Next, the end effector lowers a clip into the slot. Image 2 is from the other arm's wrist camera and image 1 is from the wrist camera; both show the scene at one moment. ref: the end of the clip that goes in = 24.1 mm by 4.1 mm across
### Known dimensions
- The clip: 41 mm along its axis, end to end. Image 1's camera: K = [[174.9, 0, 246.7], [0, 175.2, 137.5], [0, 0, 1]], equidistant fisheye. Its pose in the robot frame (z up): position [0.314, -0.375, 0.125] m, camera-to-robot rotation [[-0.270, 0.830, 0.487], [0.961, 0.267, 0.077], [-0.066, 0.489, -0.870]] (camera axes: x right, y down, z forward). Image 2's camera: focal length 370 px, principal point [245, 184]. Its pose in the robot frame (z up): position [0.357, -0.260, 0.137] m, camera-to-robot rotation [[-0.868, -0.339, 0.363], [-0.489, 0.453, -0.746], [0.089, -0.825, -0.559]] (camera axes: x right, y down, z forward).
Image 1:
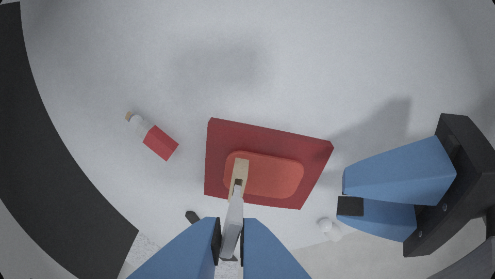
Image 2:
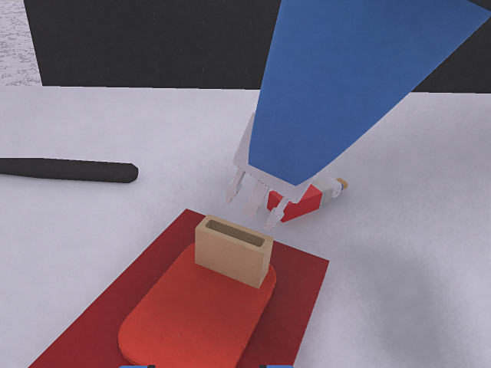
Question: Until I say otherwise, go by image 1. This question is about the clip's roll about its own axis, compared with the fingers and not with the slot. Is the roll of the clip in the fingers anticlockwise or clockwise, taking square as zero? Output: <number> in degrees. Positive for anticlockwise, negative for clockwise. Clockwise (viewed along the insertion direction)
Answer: -14
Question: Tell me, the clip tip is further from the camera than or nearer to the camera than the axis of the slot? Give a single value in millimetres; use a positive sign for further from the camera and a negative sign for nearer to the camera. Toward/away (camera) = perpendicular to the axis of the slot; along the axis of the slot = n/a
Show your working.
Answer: Image 1: tip at [234, 198], slot at [236, 191]
Image 2: tip at [248, 213], slot at [234, 232]
Let g be the gap along the axis, d the offset away from image 1's camera, and s the offset to the right in image 1
s ≈ -0.8 mm
In image 1 it looks 5.3 mm out along the axis: 0.73 g + 0.68 d = 5.3
In image 2 it looks 4.8 mm across the axis (right is positive): -0.94 d - 0.34 s = 4.8
Solving: g = 11.7 mm, d = -4.8 mm
So: -4.8
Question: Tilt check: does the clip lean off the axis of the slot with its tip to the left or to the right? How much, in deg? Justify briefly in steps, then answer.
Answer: Tip at [234, 198]
30 mm back along its center line: [231, 228]
If it were straight, that would be at [228, 237]
The difference has a component of 1.6 px to the right
At about 1.84 px/mm, that's 1.6 / 1.84 = 0.9 mm
Its rear end leans asin(0.9 / 30) = 2° that way, so its tip points to the left
So: left, 2°
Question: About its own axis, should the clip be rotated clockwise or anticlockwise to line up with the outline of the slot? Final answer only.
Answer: anticlockwise
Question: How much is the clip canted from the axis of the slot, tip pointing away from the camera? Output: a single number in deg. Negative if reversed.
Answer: 17
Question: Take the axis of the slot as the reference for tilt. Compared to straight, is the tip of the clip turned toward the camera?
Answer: No
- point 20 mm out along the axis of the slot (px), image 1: [233, 212]
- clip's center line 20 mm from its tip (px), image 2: [267, 177]
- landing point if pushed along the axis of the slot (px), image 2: [246, 235]
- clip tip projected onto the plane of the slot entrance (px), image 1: [236, 186]
